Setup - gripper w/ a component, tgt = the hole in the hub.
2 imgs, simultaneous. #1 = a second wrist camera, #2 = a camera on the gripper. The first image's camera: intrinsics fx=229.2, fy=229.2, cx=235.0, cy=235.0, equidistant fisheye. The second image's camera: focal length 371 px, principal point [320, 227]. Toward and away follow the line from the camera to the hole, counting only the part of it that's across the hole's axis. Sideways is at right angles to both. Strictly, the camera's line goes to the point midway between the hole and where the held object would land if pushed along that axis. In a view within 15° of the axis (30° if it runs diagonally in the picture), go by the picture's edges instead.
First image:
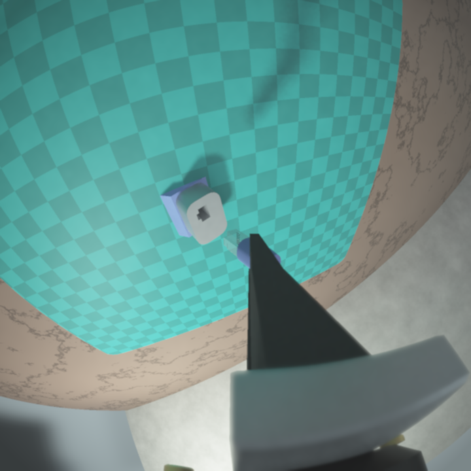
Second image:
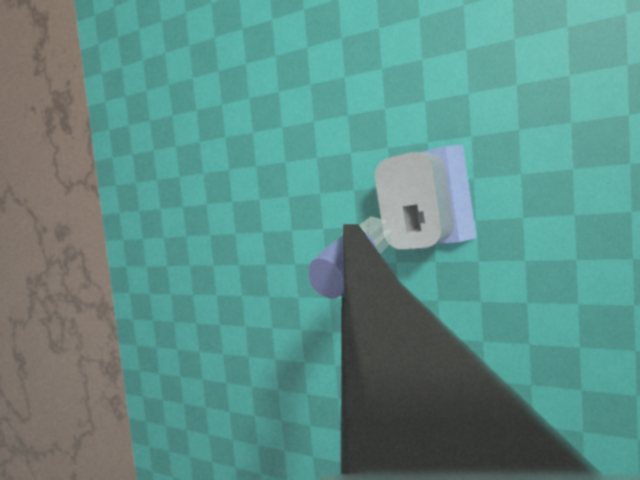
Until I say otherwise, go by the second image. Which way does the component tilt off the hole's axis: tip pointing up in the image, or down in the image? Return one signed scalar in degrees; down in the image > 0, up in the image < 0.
-14

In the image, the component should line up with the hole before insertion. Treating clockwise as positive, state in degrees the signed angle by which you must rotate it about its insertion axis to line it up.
-21°

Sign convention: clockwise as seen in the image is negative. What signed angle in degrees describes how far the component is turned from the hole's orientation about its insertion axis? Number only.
-21

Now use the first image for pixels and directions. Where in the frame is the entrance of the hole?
[204, 213]

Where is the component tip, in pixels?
[231, 238]

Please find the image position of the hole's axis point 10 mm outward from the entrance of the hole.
[211, 220]

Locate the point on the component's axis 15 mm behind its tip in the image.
[246, 249]

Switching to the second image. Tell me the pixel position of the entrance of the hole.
[411, 218]

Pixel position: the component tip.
[378, 232]

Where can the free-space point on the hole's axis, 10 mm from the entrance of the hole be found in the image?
[402, 221]

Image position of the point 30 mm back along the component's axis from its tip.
[336, 269]

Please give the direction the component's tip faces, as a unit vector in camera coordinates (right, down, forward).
[0.54, -0.36, 0.76]

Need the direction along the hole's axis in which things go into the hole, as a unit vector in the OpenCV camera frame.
[0.59, -0.13, 0.80]

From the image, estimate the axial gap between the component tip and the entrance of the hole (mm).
34 mm

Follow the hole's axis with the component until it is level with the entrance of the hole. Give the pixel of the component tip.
[413, 221]

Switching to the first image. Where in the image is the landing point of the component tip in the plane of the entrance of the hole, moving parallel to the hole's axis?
[203, 212]
